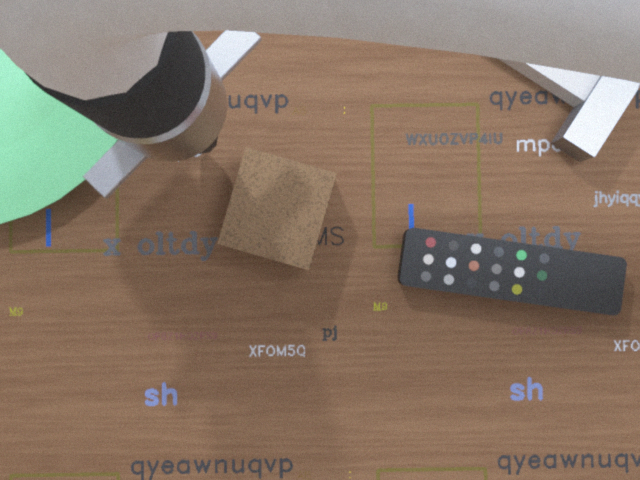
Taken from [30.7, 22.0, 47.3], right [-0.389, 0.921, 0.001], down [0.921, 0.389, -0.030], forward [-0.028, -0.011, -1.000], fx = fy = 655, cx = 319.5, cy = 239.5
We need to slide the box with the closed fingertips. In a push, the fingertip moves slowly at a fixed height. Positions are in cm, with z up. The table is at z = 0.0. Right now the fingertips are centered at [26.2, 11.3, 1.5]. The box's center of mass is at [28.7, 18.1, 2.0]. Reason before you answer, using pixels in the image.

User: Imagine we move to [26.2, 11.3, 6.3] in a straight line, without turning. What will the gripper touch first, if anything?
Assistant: Path of the gripper's tip: [204, 140] to [191, 126]
Height above the table: 1.5 cm to 6.3 cm
Nothing is in the way.
Answer: Nothing
